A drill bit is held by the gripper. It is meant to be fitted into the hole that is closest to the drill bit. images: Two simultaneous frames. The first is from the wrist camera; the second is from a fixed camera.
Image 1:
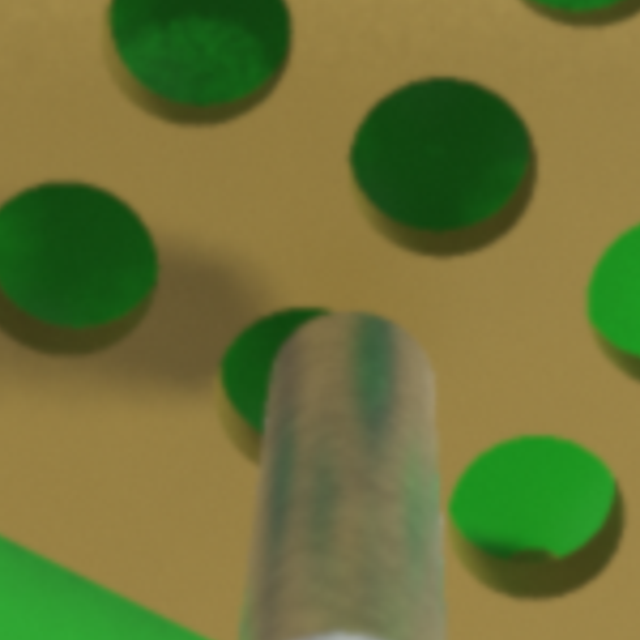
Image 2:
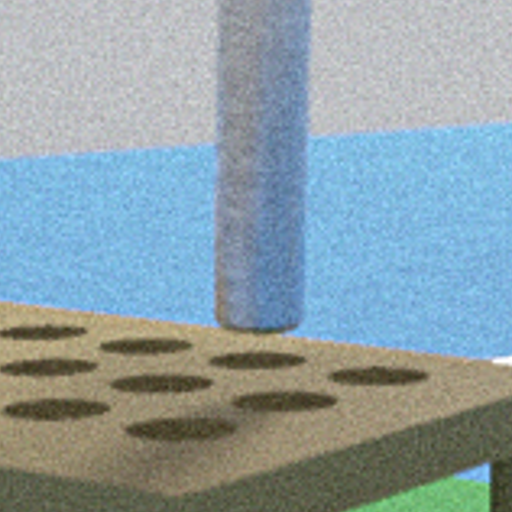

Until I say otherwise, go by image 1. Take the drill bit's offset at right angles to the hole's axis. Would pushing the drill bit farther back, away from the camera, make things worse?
No
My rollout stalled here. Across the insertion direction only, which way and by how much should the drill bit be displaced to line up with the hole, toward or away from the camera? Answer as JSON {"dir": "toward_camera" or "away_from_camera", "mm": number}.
{"dir": "away_from_camera", "mm": 3}
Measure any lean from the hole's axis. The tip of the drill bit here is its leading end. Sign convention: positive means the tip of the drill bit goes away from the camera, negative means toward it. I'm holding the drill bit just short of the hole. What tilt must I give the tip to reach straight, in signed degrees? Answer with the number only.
2
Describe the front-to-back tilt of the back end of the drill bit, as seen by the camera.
Leaning away from the camera
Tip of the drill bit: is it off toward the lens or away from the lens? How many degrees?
Toward the lens, 2°
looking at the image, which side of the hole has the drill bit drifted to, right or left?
right
